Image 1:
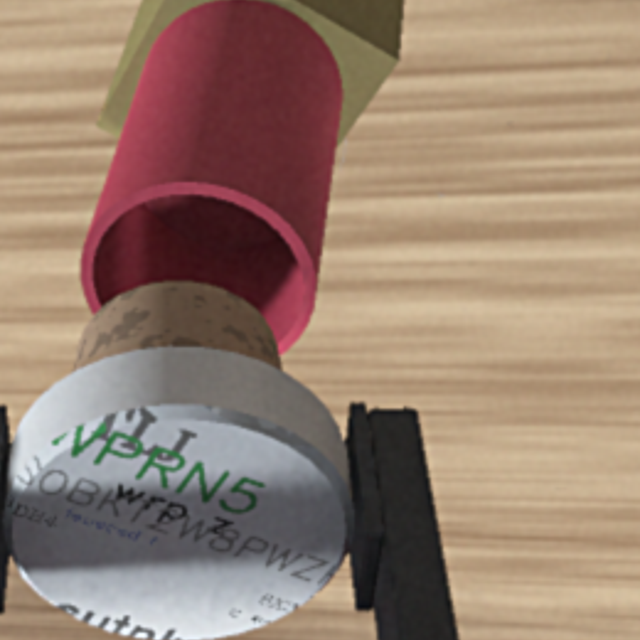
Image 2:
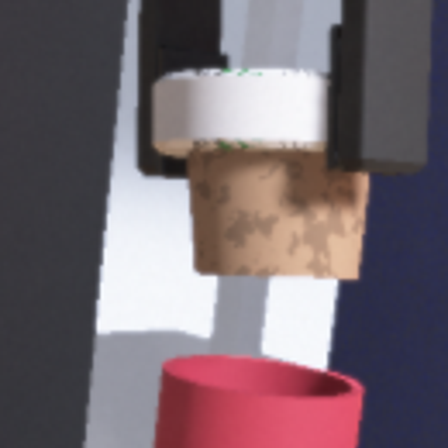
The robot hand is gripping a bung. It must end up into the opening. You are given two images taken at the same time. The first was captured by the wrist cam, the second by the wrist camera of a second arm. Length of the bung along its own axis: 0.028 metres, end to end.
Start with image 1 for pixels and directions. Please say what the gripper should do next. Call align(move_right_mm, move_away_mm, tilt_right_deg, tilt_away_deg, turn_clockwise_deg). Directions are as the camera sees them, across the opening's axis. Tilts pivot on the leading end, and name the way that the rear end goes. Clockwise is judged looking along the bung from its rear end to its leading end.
align(0.2, 0.0, -9, 1, 0)
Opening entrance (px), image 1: [196, 285]
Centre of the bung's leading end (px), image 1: [177, 362]
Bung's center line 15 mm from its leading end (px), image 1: [178, 453]
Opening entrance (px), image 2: [263, 376]
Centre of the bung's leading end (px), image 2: [276, 277]
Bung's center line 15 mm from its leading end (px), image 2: [278, 172]
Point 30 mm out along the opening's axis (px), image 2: [288, 172]
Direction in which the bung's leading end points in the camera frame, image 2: [-0.03, 0.99, 0.11]
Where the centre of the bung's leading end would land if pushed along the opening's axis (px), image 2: [263, 376]
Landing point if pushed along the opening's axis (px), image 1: [195, 285]
